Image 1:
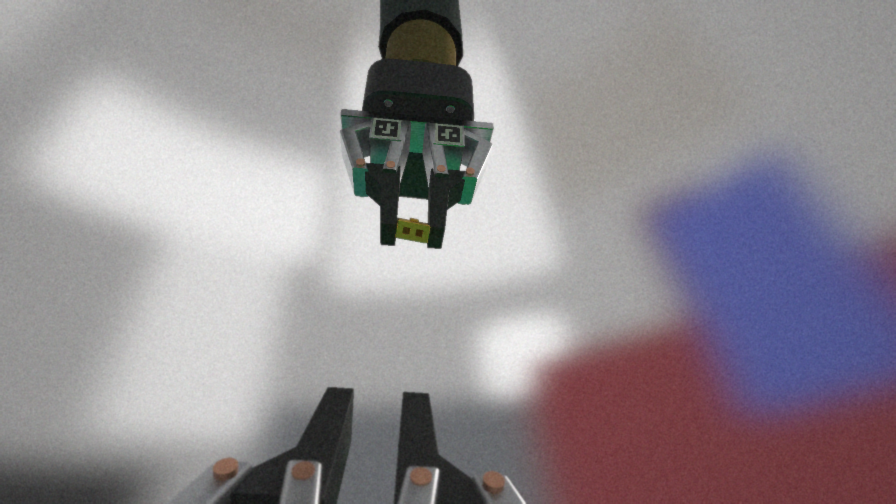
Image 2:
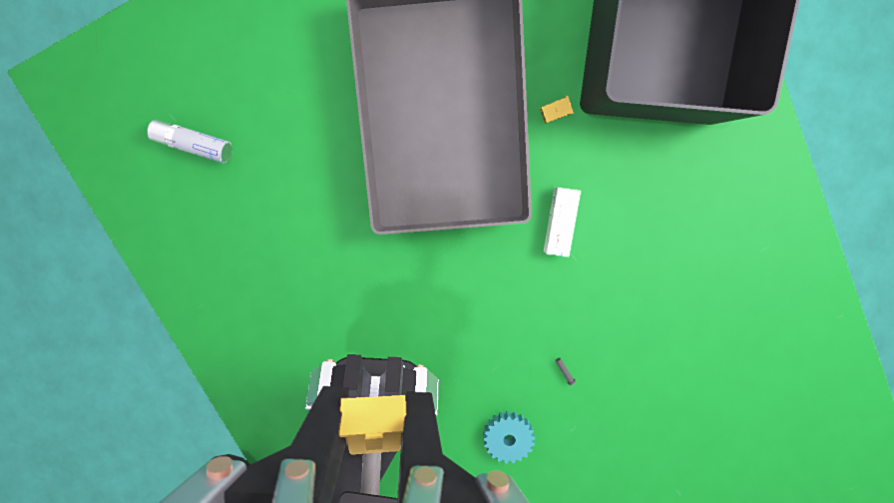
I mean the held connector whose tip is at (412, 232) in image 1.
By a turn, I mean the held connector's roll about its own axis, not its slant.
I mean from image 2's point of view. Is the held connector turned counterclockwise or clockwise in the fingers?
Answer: Counterclockwise
